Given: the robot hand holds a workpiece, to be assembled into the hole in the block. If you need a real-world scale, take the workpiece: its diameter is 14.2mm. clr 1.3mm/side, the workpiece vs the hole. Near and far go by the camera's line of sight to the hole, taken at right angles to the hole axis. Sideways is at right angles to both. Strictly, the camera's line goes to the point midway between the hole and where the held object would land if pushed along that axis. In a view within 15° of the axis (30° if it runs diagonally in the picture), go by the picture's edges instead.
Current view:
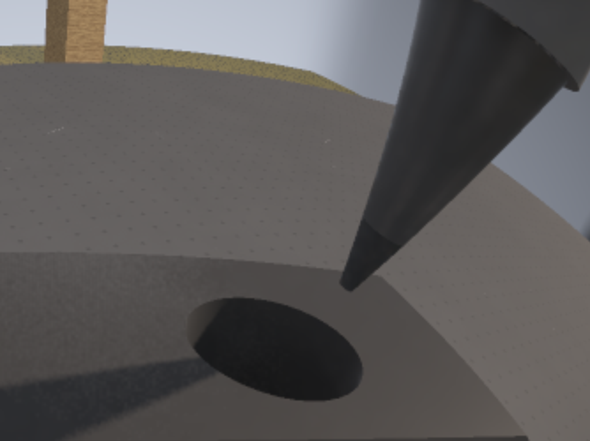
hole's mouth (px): (276, 342)
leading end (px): (346, 286)
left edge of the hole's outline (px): (189, 313)
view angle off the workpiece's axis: 67.7°
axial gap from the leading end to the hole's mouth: 0.62 cm
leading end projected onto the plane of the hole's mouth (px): (326, 346)
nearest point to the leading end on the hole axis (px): (292, 279)

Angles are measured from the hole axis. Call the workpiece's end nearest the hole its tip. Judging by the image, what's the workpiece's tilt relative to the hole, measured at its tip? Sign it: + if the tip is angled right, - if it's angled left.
-16.0°

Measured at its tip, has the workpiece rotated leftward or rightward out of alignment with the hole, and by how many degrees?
Leftward, 16.0°

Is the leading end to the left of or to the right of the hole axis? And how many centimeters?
right, 0.46 cm

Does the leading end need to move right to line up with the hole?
no

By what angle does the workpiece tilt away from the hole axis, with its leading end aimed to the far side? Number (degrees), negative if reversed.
3.9

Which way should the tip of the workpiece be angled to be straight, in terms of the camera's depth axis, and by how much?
Toward the camera, 3.9°
